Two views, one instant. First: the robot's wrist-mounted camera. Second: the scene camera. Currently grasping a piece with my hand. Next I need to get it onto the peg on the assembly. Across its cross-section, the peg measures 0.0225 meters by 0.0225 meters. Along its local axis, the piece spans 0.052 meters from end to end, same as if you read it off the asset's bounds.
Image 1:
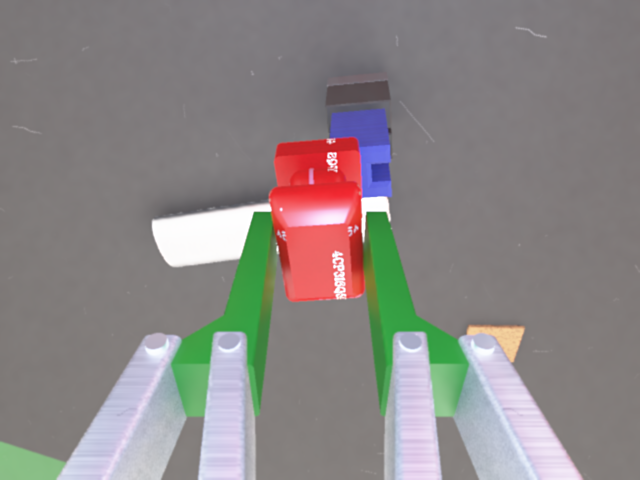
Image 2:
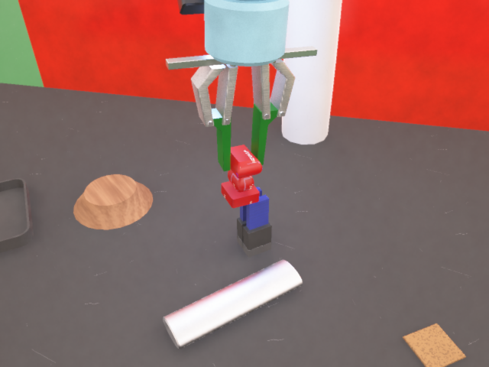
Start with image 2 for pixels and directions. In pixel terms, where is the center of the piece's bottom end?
x=239, y=196
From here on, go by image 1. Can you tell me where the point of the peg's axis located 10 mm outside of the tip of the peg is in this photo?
x=361, y=190
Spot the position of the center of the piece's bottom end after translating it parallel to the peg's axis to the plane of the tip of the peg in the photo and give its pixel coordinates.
x=320, y=174
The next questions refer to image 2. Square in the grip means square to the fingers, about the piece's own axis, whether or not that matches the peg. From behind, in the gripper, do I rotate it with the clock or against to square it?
with
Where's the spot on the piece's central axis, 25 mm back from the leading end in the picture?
x=240, y=176
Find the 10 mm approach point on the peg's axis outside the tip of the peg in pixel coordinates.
x=254, y=186
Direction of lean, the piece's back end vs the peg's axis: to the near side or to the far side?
far side
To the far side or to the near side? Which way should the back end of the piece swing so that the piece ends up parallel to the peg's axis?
near side
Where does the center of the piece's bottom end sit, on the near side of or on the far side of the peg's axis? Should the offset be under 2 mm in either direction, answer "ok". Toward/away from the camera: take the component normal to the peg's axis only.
near side
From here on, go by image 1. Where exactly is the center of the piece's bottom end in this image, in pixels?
x=320, y=175
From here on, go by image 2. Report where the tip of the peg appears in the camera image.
x=254, y=194
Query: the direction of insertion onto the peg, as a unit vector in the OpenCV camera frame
[0.01, 0.80, 0.60]
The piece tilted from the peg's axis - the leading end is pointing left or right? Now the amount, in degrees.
3 deg left
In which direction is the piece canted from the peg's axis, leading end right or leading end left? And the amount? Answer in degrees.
3 deg left
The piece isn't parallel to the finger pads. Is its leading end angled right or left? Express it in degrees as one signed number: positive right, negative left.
0
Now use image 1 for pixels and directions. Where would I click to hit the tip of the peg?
x=361, y=176
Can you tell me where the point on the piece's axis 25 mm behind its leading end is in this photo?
x=320, y=212
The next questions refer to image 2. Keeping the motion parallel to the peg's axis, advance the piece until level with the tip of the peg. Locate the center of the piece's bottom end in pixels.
x=239, y=197
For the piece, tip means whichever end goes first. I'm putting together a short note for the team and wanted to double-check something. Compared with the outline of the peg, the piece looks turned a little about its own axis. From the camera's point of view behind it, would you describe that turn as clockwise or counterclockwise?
Clockwise
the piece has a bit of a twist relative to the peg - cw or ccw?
cw
